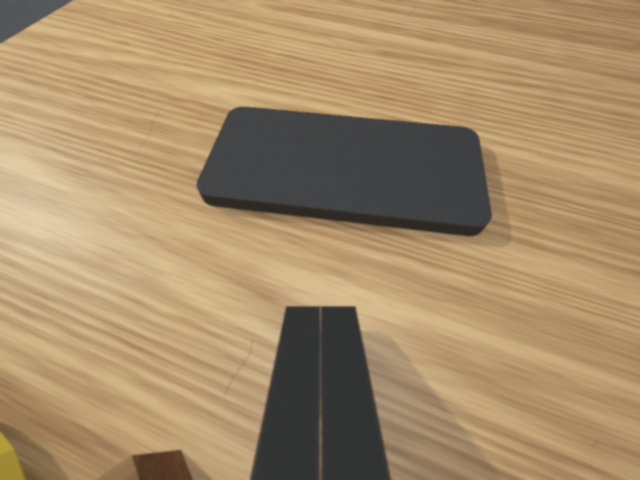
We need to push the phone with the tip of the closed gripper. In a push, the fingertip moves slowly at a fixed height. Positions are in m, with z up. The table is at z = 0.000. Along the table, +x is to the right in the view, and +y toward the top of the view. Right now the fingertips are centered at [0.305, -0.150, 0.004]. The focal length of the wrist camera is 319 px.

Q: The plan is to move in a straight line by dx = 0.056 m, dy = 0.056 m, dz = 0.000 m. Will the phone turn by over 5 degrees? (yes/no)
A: yes
